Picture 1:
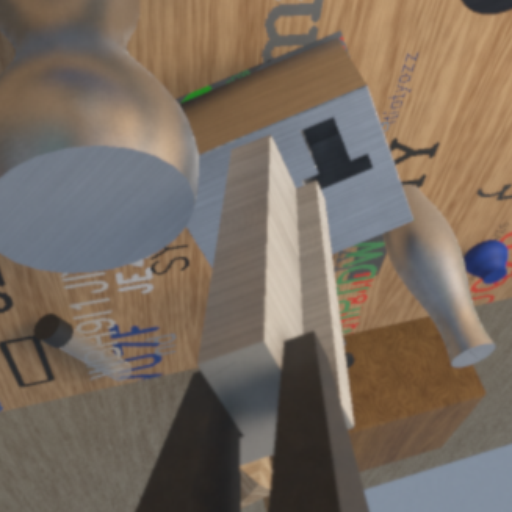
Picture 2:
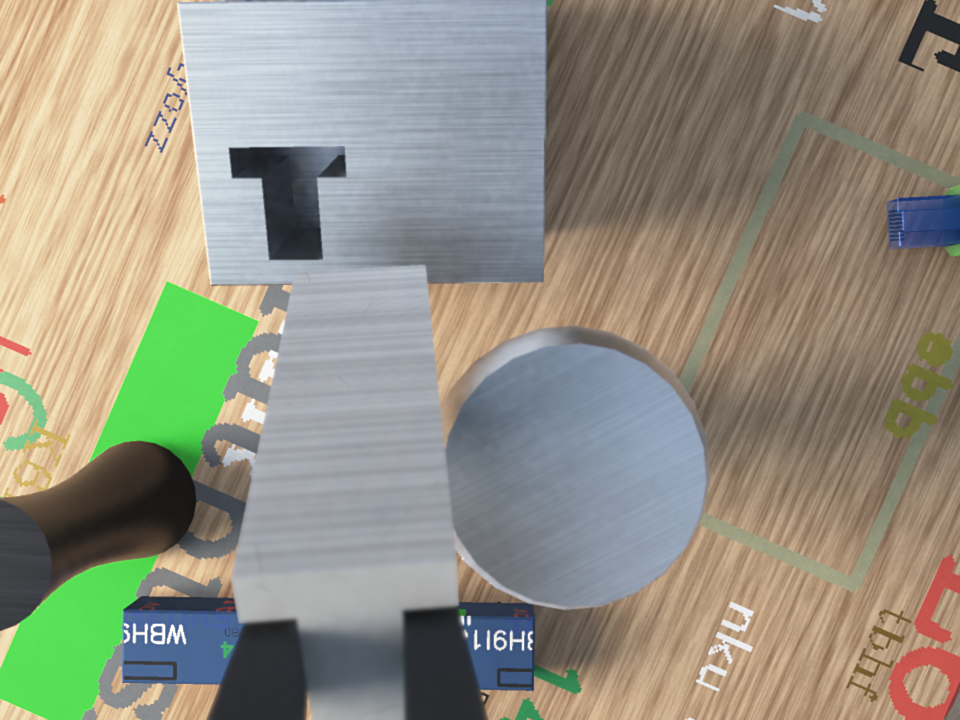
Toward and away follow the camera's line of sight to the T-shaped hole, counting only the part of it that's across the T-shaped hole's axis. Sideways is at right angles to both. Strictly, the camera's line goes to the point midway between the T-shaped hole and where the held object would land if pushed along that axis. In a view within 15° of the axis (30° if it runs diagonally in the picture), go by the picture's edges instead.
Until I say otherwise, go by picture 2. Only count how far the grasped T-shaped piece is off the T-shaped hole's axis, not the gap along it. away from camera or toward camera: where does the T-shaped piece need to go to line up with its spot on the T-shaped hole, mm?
toward camera, 4 mm

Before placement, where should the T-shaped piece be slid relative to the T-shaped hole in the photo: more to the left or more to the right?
It should be slid more to the left.

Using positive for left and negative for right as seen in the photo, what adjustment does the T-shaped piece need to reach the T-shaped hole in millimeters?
+24 mm

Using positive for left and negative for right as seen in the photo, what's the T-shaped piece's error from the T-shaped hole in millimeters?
-24 mm

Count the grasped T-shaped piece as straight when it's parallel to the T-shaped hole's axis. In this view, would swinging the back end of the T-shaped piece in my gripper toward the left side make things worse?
No

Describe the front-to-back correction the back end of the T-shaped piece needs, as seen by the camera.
Leaning toward the camera

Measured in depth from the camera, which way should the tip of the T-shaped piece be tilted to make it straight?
Away from the camera

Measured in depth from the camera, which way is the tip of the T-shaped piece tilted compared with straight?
Toward the camera
